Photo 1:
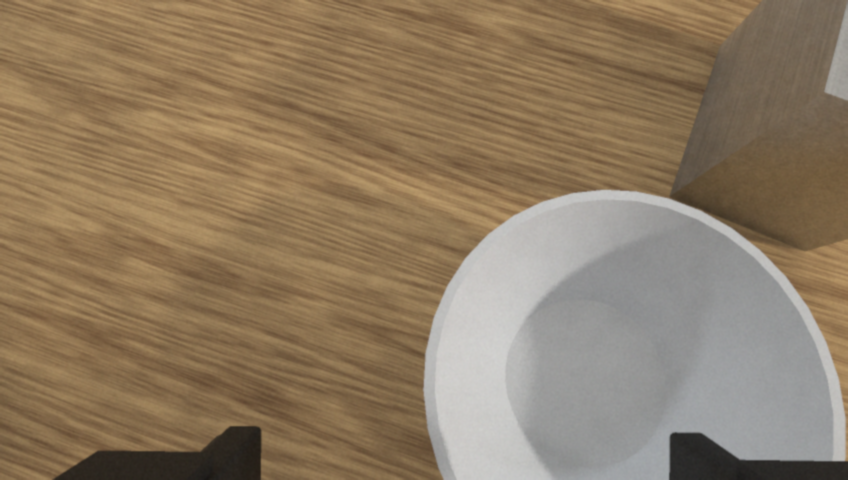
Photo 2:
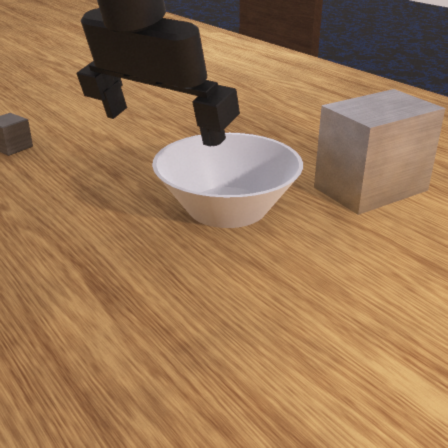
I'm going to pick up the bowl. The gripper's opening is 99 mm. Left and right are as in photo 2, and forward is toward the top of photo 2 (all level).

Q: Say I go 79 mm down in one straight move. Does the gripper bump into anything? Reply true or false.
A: true
